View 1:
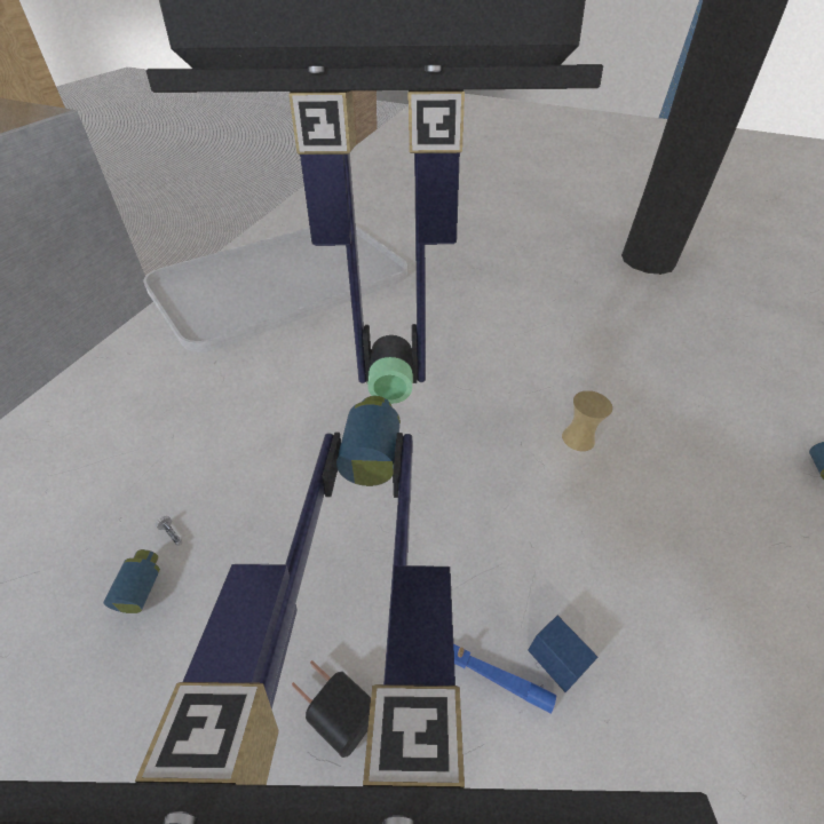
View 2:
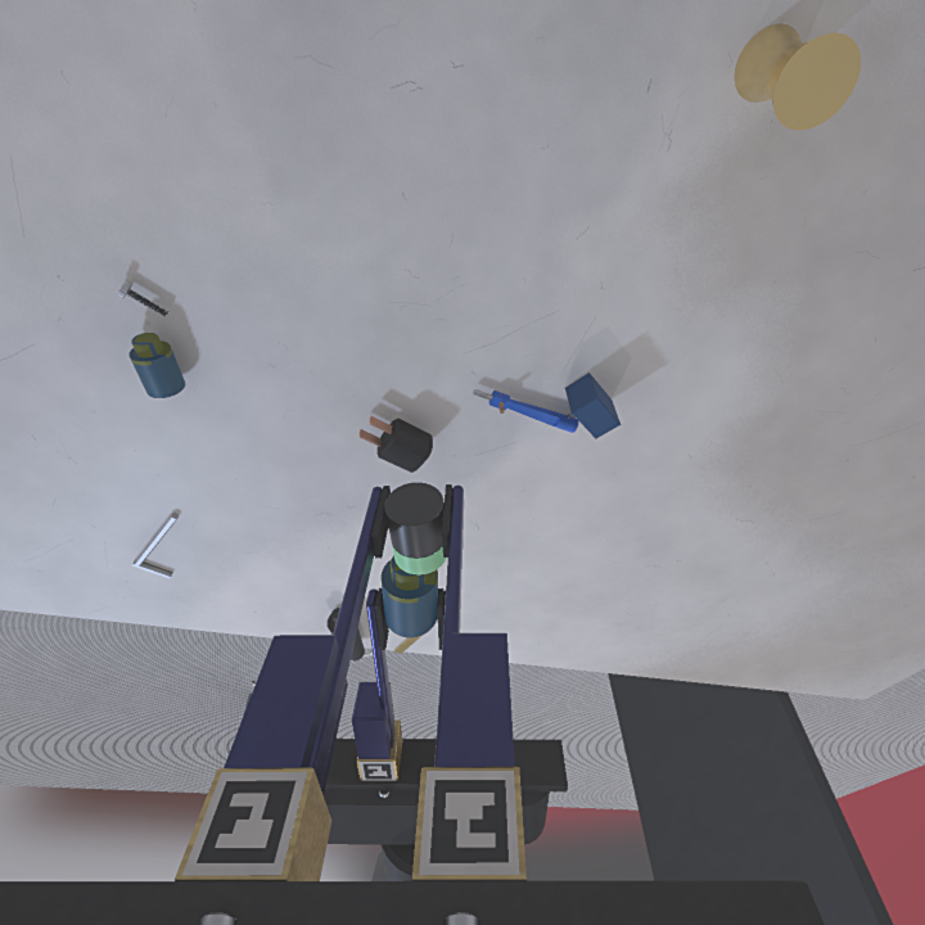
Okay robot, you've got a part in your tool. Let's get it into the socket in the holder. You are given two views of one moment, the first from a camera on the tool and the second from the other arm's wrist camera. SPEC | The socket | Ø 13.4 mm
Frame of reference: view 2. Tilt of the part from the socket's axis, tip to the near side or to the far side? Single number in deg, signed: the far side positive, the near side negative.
1
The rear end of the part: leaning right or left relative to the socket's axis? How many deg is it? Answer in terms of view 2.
4° left
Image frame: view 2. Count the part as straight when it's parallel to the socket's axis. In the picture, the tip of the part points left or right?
right
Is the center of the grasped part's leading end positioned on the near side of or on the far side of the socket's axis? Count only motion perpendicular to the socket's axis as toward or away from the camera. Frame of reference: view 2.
Far side
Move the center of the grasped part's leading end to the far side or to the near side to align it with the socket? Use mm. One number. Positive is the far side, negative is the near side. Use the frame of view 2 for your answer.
-3.6
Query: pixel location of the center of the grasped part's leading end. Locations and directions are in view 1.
[376, 407]
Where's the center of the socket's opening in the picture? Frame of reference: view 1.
[390, 387]
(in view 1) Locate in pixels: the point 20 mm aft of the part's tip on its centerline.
[369, 444]
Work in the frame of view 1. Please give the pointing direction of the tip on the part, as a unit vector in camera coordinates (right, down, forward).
[0.05, -0.66, 0.75]
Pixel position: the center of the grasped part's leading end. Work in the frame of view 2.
[409, 561]
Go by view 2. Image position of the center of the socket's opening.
[421, 552]
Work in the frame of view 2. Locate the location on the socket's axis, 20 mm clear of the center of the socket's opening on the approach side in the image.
[426, 587]
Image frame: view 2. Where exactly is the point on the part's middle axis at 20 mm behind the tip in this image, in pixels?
[410, 596]
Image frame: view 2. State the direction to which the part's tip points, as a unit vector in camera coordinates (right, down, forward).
[0.04, -0.77, -0.64]
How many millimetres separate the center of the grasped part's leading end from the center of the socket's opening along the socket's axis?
8.7 mm
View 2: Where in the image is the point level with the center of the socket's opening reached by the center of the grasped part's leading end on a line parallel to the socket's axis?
[406, 546]
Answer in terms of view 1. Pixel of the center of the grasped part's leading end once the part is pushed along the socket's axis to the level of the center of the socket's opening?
[377, 392]
